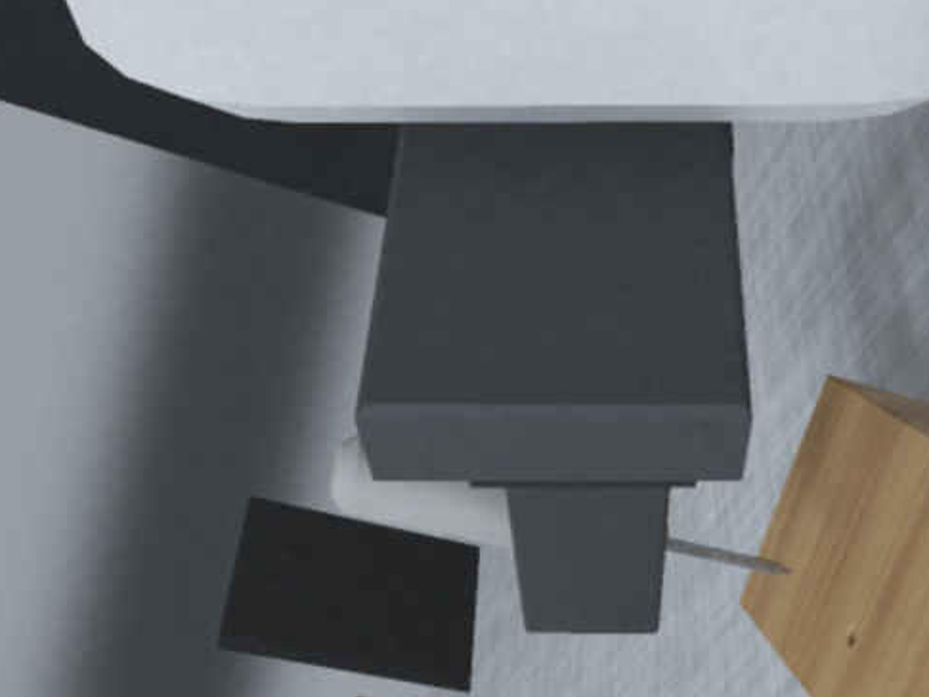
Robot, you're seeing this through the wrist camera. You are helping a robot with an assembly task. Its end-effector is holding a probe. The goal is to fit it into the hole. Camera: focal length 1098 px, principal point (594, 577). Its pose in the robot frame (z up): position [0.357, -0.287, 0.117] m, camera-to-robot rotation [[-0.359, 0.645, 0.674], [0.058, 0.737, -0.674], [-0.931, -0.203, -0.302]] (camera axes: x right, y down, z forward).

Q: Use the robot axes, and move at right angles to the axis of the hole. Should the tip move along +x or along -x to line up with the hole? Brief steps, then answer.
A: Move down in the image ≈ 7.5 mm, along [0.72, 0.69, 0.00]
Move farther from the camera ≈ -0.1 mm, along [0.69, -0.72, 0.00]
x: 7.5 × 0.72 + -0.1 × 0.69 = 5.3 mm
Answer: +x
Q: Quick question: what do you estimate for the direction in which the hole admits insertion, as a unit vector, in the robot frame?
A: [0.00, 0.00, -1.00]
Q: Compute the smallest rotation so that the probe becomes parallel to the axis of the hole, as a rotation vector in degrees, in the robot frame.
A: [0, 0, 0]
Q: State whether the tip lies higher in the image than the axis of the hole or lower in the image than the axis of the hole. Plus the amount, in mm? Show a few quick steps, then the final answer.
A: Tip at (792, 572), hole at (851, 635)
Gap along the axis ≈ 12.3 mm
Pushed straight in, it lands at (861, 588)
Its miss has a component of 48.1 px up in the image
Scale that way ≈ 6.4 px/mm
Offset = 48.1 / 6.4 = 7.5 mm
Answer: 7.5 mm higher
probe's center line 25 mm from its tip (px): (642, 538)
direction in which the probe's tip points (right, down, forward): [0.93, 0.20, 0.31]
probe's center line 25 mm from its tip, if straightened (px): (642, 537)
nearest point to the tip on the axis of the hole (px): (781, 620)
